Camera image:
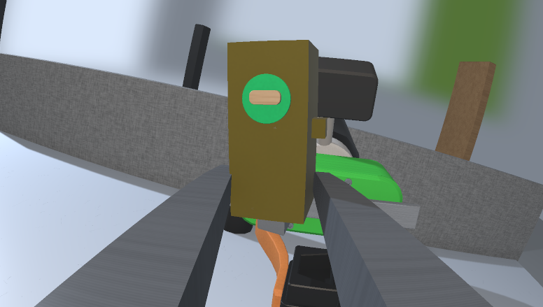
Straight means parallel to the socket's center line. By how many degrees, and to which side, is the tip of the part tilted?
4° to the right
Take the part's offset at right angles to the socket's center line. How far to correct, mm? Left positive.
-16.1 mm
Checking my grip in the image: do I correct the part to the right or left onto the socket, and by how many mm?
Right, 16.1 mm
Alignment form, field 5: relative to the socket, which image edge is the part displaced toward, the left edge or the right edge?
Left edge
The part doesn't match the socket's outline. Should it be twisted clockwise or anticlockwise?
anticlockwise
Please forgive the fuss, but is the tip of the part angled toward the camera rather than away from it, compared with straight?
Yes
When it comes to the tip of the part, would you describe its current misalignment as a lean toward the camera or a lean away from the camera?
Toward
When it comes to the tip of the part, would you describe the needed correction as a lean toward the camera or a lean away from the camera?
Away
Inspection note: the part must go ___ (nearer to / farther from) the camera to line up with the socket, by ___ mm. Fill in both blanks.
Nearer to, 4.6 mm
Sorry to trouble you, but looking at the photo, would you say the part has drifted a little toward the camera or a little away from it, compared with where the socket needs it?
away
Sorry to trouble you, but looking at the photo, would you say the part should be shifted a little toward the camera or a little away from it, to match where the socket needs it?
toward
